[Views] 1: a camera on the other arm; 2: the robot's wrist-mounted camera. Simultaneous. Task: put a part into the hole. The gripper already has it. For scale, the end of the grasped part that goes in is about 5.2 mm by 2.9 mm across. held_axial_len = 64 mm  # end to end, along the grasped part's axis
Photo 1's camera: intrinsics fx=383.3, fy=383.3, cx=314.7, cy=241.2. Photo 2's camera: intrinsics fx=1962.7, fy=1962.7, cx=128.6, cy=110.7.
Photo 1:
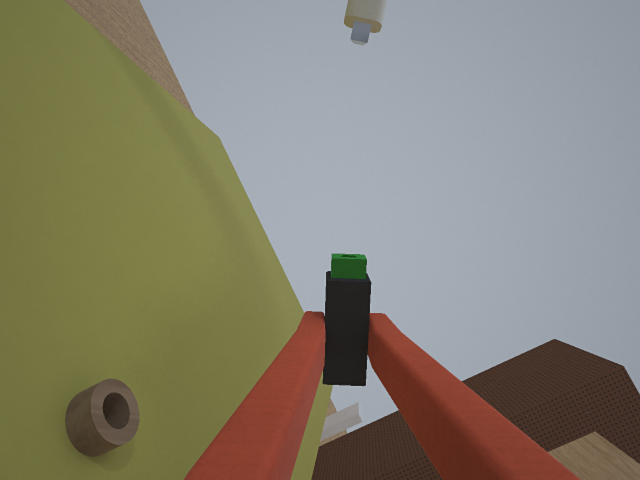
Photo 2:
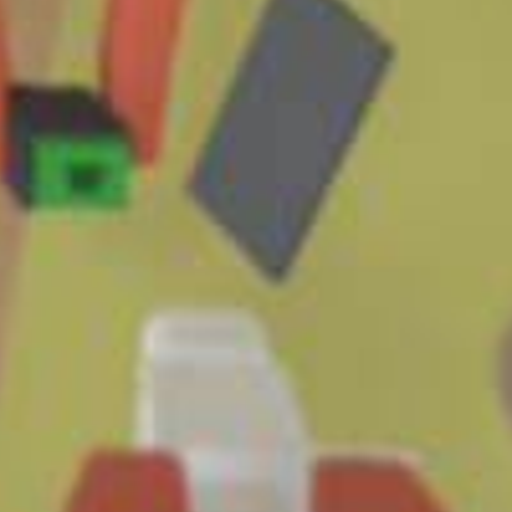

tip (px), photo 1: [358, 42]
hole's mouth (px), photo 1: [348, 256]
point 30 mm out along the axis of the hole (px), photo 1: [352, 159]
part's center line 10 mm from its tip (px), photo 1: [366, 7]
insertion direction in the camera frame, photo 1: [-0.03, 0.99, 0.15]
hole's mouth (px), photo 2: [85, 178]
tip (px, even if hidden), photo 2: [201, 344]
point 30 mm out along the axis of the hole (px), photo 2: [133, 232]
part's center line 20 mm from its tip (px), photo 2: [213, 408]
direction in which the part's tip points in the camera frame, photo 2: [-0.01, -0.15, 0.99]
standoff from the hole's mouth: 64.1 mm
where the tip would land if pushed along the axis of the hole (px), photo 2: [81, 199]
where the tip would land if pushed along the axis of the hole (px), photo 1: [349, 254]

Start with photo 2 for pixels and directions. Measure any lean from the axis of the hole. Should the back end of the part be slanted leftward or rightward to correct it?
It should be slanted rightward.

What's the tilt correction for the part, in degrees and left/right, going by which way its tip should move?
10.6° left

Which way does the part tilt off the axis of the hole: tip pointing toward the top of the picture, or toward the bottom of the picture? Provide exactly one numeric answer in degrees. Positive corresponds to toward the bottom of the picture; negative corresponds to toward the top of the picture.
1.1

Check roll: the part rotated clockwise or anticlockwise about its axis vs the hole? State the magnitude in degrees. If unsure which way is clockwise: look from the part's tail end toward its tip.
Hard to tell from this view: probably between 6.0° clockwise and 24.0° anticlockwise. A closer look or another angle would help.
